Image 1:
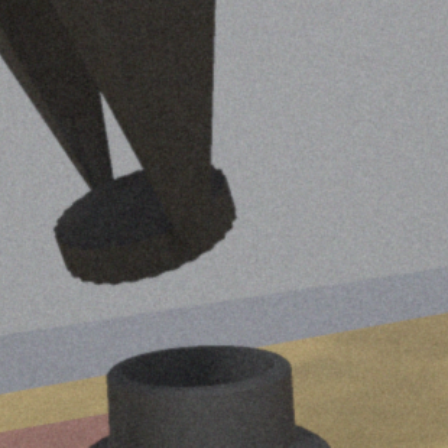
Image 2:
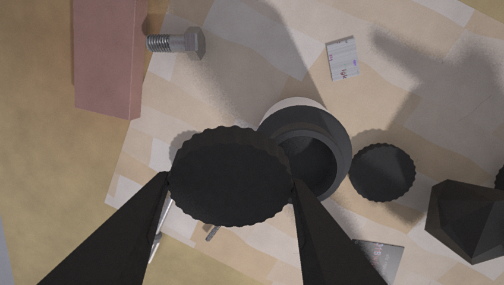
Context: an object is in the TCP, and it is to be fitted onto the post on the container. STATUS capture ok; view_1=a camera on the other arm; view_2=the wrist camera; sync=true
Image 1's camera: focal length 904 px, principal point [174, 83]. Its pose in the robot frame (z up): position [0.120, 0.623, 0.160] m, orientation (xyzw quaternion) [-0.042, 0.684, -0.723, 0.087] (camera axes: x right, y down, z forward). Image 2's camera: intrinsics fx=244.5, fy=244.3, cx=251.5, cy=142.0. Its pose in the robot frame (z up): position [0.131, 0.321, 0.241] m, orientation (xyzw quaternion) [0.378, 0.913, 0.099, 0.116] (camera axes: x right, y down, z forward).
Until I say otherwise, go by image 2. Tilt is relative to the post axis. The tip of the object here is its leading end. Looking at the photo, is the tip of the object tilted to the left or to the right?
To the left.

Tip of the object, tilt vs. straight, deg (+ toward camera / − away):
21°

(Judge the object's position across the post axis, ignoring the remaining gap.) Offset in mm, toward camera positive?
4.2 mm

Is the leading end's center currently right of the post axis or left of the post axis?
left

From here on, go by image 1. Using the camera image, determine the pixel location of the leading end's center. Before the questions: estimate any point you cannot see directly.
[150, 235]

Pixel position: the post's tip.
[198, 366]

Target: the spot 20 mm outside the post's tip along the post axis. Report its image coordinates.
[194, 293]

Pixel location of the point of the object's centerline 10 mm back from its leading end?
[141, 208]

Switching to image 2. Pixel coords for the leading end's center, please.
[232, 173]

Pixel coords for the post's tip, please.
[301, 169]

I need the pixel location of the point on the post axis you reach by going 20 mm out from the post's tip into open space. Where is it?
[303, 182]

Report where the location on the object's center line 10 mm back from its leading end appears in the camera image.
[231, 188]

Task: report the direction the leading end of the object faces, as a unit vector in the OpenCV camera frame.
[-0.02, -0.61, 0.79]

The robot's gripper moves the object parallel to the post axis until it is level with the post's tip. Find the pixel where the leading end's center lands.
[243, 152]

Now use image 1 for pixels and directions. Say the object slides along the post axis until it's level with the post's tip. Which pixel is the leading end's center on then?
[156, 340]
